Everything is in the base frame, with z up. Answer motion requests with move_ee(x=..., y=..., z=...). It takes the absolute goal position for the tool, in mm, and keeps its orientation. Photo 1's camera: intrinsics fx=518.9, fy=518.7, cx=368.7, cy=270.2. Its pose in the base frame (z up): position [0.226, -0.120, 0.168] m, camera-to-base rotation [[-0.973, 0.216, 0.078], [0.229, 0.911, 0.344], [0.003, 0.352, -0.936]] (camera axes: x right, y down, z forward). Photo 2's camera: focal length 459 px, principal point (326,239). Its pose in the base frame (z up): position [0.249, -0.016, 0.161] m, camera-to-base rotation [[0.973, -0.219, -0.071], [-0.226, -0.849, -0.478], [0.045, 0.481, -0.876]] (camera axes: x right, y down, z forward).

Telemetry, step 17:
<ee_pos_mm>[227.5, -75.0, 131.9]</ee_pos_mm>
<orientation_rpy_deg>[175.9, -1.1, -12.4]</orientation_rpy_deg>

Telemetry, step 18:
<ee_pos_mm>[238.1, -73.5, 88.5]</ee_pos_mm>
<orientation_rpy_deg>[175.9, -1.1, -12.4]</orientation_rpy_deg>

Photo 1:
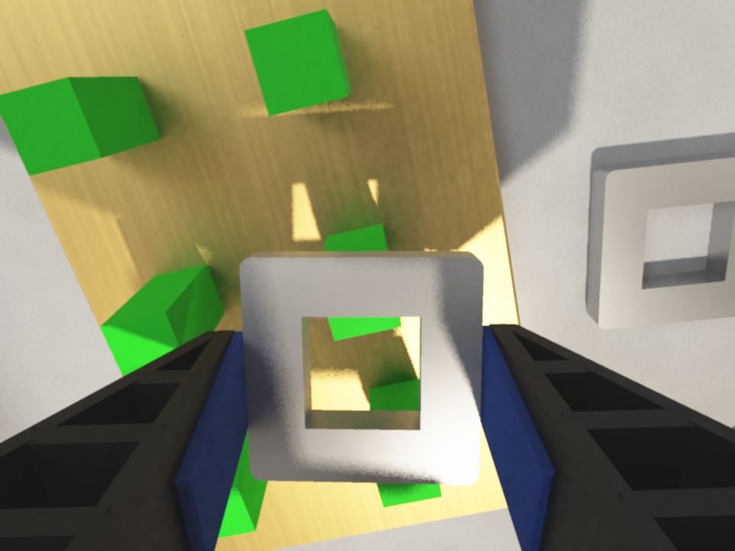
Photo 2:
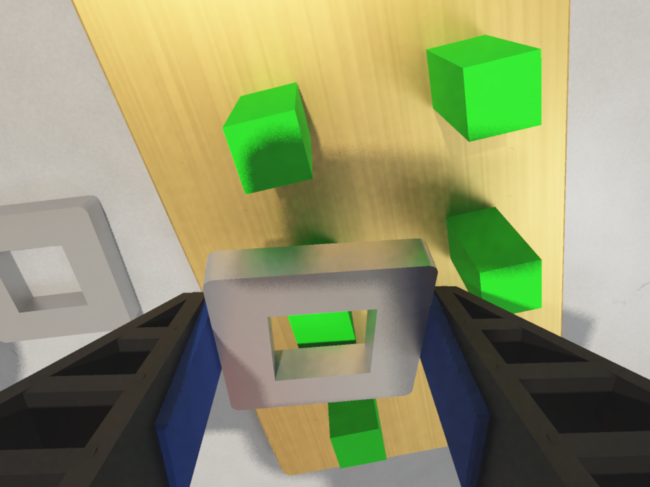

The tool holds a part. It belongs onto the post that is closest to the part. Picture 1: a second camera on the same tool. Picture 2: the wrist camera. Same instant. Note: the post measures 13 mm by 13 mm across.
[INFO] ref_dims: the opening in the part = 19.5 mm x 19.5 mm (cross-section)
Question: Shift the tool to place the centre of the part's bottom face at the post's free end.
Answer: move_ee(x=237.0, y=-81.9, z=82.8)
